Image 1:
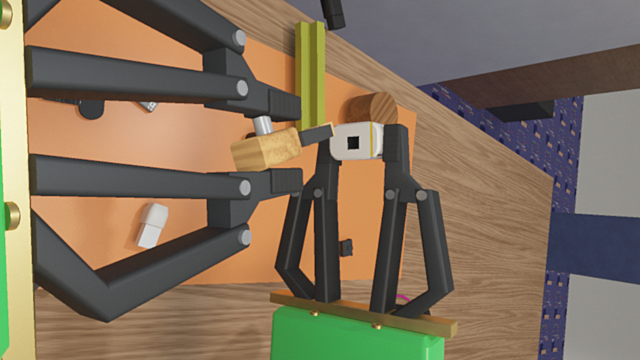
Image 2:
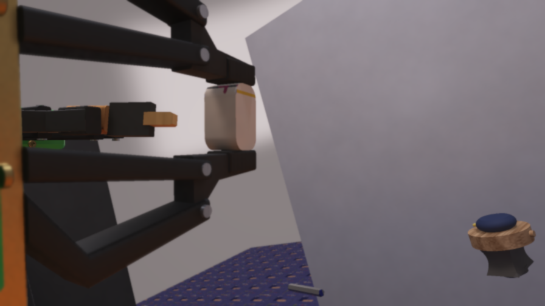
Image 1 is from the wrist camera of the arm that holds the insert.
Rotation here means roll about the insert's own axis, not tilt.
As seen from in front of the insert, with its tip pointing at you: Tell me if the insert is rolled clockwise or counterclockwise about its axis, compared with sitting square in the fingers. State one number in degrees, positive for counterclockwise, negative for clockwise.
-8
